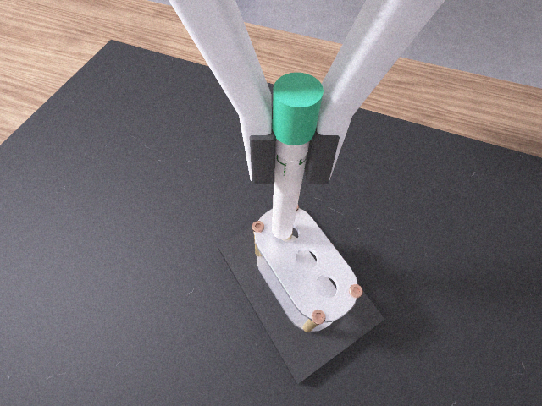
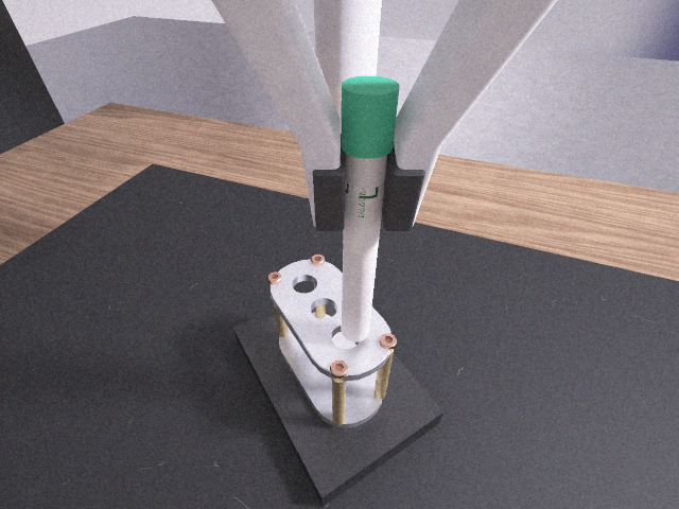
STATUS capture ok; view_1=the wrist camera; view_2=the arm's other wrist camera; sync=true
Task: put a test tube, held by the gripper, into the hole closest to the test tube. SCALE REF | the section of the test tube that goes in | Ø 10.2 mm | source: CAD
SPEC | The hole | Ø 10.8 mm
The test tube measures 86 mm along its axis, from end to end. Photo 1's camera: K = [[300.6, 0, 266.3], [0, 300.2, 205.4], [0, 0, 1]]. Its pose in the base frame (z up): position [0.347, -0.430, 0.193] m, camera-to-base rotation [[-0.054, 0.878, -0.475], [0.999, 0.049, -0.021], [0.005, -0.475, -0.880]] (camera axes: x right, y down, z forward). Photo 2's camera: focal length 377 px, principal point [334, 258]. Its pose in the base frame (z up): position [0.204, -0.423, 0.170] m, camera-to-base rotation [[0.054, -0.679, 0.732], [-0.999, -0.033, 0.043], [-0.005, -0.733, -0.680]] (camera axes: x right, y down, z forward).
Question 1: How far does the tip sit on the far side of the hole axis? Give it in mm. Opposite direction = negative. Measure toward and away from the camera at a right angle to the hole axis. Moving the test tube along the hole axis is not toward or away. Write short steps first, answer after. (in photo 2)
Photo 2: tip at [355, 331], hole at [345, 336]
Photo 1: tip at [282, 230], hole at [288, 232]
Let g be the gap along the axis, d the offset away from photo 2's camera, and s the offset to the right in photo 2
s ≈ 3.4 mm
In photo 2 it looks 1.9 mm out along the axis: 0.58 g + 0.81 d - 0.02 s = 1.9
In photo 1 it looks 0.3 mm out along the axis: 0.4 g - 0.91 d - 0.12 s = 0.3
Solving: g = 2.8 mm, d = 0.4 mm
Final answer: 0.4
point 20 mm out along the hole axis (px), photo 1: [291, 214]
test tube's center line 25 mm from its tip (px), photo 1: [284, 206]
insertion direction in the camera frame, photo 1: [0.00, 0.48, 0.88]
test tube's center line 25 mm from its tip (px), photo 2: [358, 284]
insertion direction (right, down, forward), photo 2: [0.00, 0.73, 0.68]
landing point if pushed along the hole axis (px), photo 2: [354, 336]
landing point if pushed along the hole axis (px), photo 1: [281, 232]
